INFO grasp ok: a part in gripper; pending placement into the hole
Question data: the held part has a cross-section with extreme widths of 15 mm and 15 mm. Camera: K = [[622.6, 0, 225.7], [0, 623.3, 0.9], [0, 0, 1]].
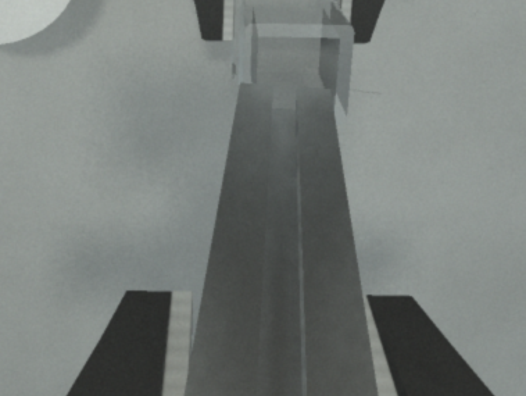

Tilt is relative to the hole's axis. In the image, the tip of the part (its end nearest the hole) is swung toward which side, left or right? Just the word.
right
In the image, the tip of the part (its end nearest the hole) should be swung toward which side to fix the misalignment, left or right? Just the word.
left
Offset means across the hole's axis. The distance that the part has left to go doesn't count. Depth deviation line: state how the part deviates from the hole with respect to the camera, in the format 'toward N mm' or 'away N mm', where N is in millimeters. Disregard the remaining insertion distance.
away 1.3 mm
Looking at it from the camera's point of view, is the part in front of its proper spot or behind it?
behind
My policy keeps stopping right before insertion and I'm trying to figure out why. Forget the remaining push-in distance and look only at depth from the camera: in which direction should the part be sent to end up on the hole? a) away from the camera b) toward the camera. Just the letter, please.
b
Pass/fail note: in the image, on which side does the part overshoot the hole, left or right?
Left
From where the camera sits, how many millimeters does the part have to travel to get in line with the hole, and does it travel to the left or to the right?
4.9 mm, to the right
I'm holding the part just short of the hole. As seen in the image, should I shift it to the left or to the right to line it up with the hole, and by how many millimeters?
To the right, 4.9 mm
